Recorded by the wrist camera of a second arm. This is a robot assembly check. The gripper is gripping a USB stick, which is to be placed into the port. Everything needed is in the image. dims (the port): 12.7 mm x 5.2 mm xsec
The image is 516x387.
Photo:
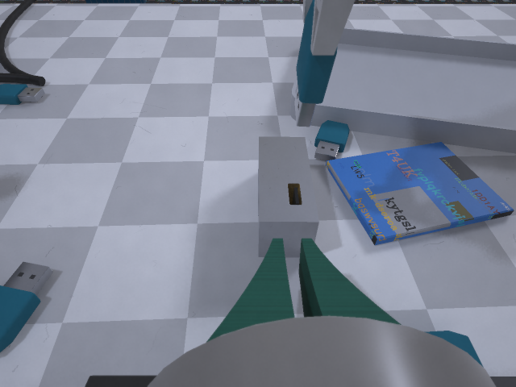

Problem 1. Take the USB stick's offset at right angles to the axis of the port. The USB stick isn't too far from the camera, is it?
No, it isn't.

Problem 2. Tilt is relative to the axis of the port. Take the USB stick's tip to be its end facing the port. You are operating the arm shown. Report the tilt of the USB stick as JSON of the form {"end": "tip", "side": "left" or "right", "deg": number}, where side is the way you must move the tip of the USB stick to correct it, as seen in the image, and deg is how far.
{"end": "tip", "side": "right", "deg": 5}

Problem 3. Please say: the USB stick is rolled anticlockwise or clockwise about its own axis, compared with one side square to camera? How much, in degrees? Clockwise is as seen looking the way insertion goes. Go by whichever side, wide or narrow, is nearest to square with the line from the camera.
anticlockwise, 13 degrees

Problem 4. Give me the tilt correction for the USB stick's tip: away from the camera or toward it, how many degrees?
Toward the camera, 10°

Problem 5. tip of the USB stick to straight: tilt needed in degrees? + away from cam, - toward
-10°

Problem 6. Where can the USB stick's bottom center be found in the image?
[301, 114]

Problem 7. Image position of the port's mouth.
[294, 193]

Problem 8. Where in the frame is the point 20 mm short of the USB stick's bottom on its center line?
[313, 62]

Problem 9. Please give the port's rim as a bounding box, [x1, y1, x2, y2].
[287, 183, 302, 204]

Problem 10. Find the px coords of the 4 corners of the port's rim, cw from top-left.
[287, 183], [299, 183], [302, 204], [289, 204]

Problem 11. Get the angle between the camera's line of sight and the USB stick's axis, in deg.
48 degrees

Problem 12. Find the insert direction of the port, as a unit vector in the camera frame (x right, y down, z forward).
[-0.01, 0.70, 0.71]

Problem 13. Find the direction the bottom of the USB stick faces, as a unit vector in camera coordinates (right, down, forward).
[-0.07, 0.56, 0.83]

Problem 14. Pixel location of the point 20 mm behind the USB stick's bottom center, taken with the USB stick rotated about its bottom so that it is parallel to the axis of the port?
[309, 55]

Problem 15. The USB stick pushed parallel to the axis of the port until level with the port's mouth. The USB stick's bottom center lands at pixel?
[292, 195]

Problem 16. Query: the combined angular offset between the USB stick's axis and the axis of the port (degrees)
11 degrees
